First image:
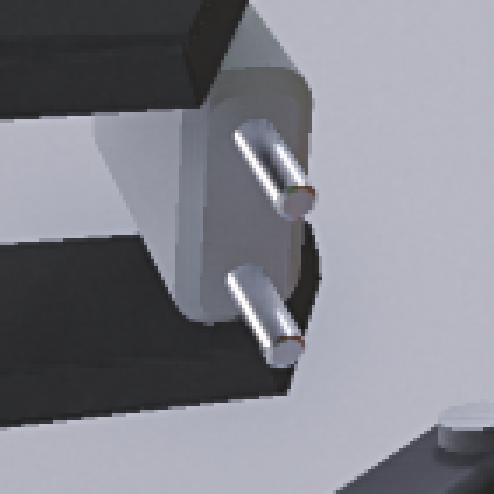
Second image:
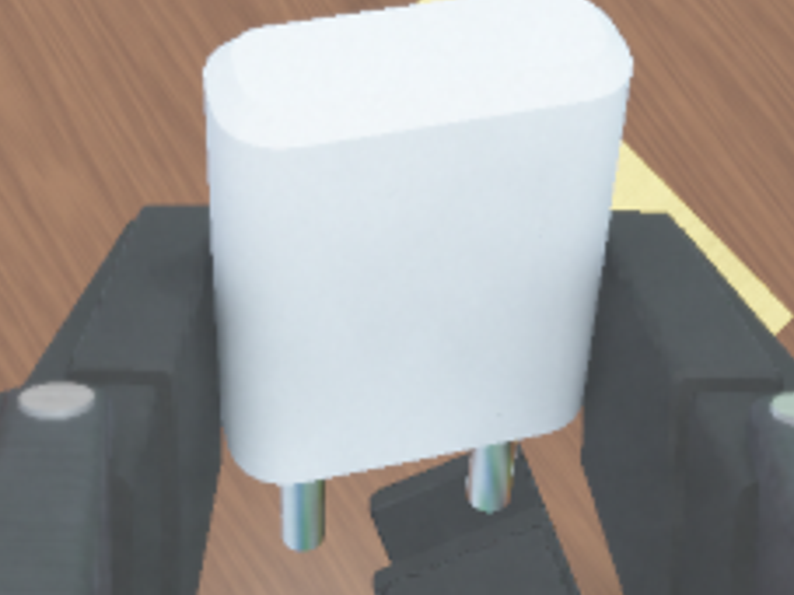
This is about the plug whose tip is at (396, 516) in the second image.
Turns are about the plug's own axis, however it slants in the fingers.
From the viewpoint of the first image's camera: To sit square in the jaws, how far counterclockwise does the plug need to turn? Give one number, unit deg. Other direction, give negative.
+15
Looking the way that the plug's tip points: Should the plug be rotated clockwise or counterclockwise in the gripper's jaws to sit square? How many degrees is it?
clockwise, 15°
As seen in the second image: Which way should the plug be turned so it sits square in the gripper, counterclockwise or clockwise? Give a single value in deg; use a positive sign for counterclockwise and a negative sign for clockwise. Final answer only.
-15
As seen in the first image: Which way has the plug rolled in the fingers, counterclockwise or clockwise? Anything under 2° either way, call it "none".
clockwise
